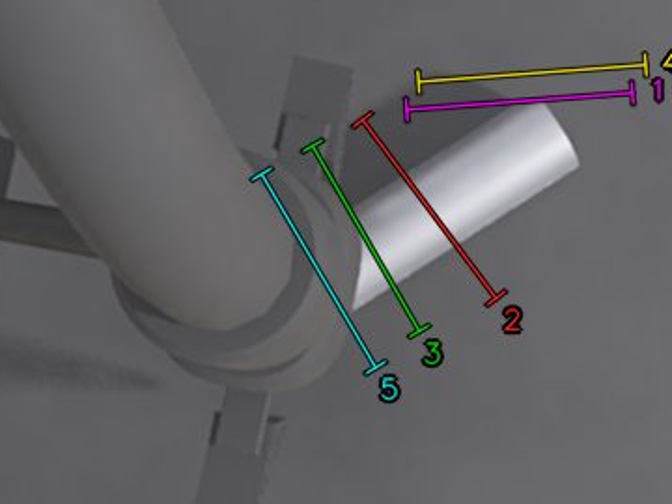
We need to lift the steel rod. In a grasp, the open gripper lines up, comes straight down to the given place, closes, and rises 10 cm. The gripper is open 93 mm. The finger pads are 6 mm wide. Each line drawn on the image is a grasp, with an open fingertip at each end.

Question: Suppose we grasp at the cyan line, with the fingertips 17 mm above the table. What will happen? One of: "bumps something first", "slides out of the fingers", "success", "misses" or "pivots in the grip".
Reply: pivots in the grip
